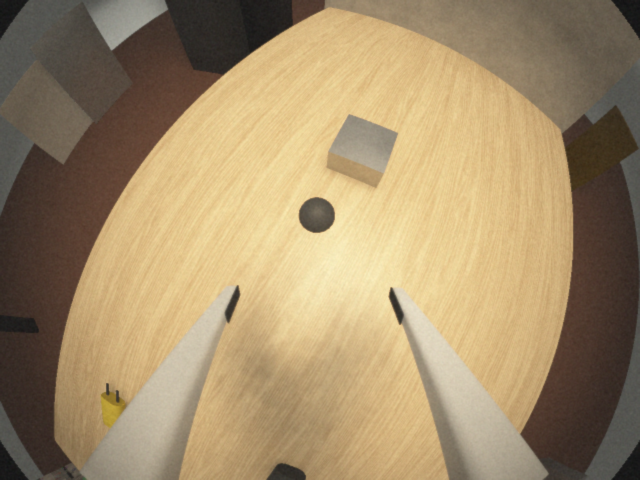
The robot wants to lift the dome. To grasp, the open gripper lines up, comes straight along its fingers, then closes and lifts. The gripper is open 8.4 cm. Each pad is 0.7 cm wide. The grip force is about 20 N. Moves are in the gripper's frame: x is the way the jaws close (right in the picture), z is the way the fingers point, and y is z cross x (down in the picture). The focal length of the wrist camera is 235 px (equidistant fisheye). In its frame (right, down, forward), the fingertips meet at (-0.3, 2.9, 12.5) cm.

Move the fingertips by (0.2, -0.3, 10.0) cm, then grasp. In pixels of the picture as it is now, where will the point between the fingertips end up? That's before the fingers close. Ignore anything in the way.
(317, 221)

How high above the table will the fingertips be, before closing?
1.2 cm

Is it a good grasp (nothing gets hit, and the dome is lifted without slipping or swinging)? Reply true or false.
false

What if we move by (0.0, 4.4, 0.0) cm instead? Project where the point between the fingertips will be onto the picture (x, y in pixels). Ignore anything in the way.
(314, 343)

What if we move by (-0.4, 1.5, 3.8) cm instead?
(309, 276)

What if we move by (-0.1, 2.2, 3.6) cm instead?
(313, 285)

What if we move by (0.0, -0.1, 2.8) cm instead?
(314, 264)
